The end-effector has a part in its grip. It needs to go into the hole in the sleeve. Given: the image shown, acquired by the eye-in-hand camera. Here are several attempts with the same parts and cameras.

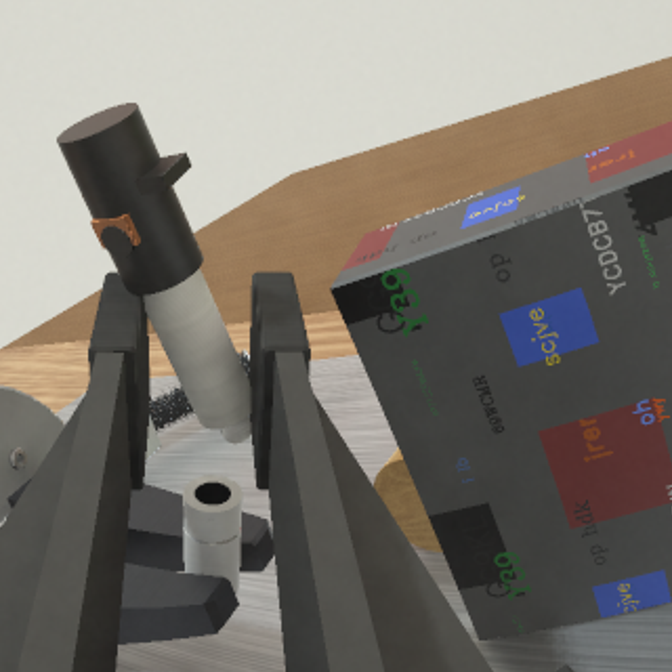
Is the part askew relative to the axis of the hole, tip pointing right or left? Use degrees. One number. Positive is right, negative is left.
21.4
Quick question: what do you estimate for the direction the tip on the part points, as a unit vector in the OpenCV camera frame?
[0.37, 0.87, 0.34]

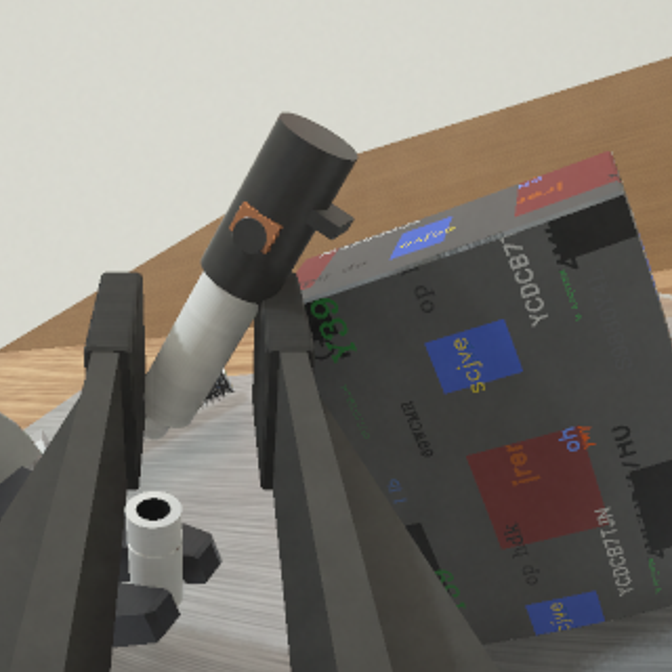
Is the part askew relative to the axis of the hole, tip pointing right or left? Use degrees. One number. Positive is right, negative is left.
-25.6
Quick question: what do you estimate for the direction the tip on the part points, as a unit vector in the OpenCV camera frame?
[-0.44, 0.82, 0.36]

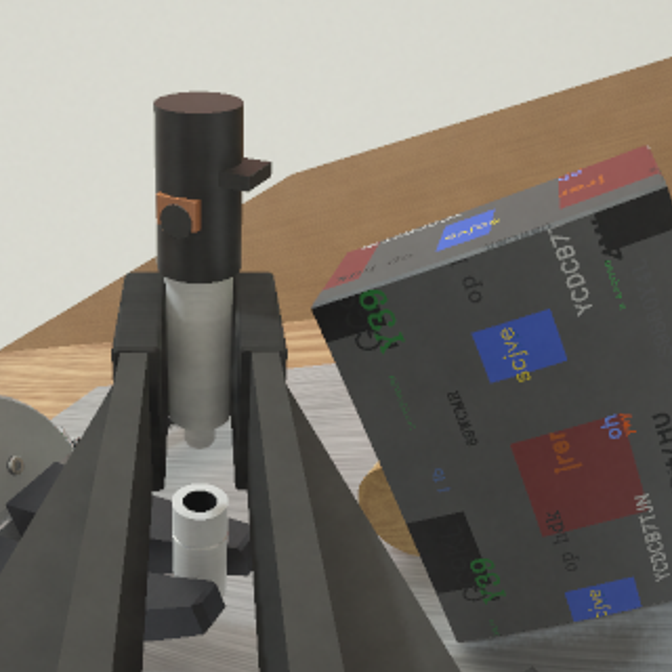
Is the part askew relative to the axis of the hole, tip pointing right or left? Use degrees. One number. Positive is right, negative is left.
0.0
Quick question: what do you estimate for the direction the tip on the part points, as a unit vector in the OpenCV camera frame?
[0.00, 0.94, 0.35]

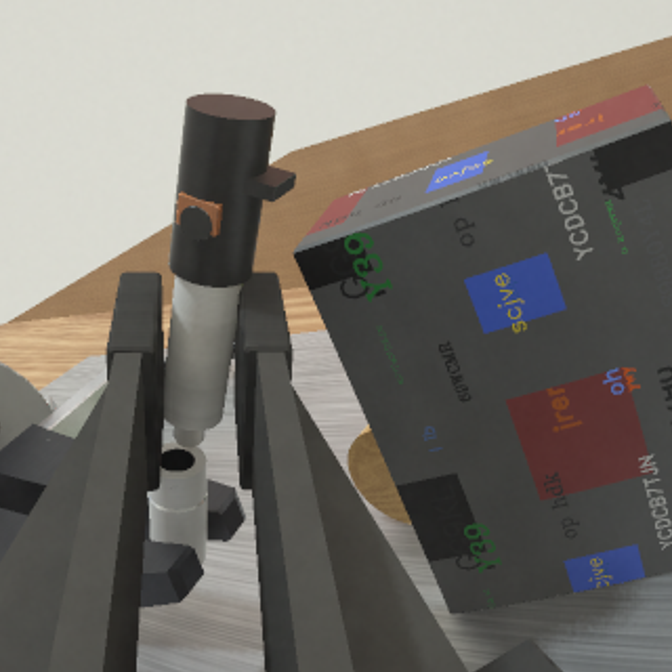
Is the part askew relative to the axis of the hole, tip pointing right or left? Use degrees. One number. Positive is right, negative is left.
-6.4
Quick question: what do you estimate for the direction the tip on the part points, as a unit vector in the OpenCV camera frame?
[-0.11, 0.92, 0.37]

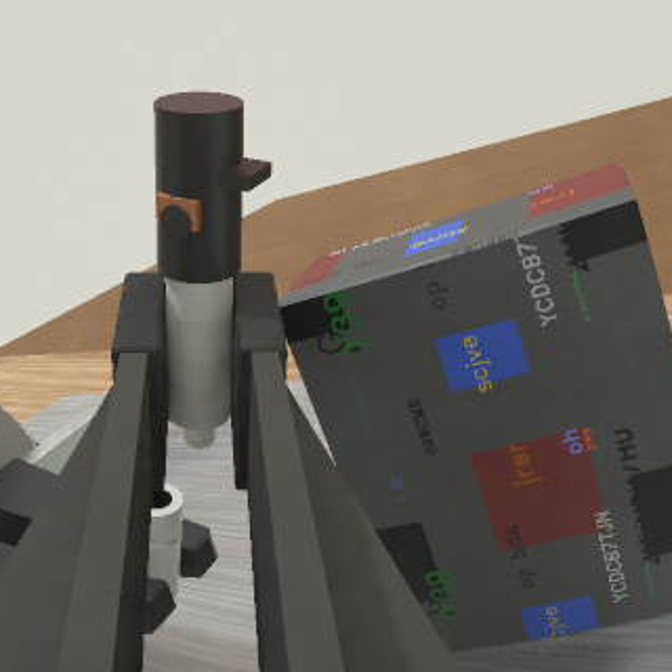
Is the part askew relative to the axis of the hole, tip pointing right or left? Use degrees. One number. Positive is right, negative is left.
3.1
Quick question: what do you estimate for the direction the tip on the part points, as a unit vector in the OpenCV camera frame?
[0.00, 0.94, 0.35]

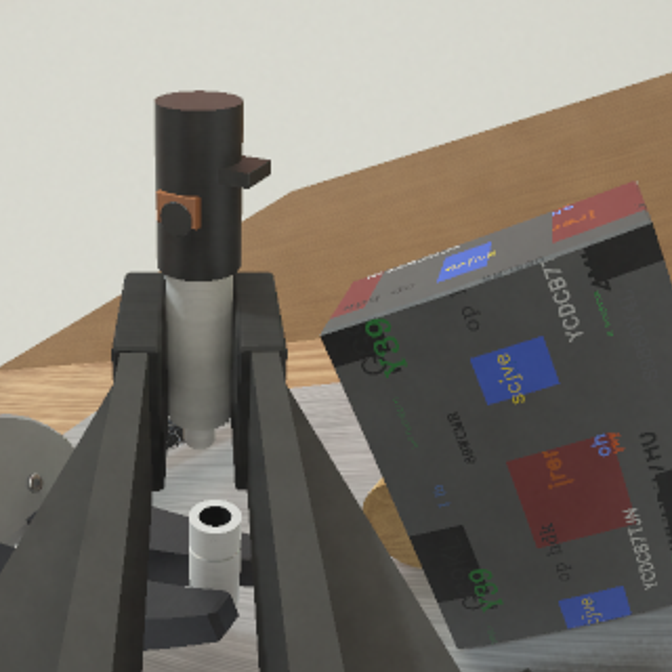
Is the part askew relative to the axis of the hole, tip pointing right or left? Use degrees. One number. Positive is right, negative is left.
0.0
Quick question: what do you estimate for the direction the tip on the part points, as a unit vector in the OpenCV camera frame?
[0.00, 0.94, 0.34]
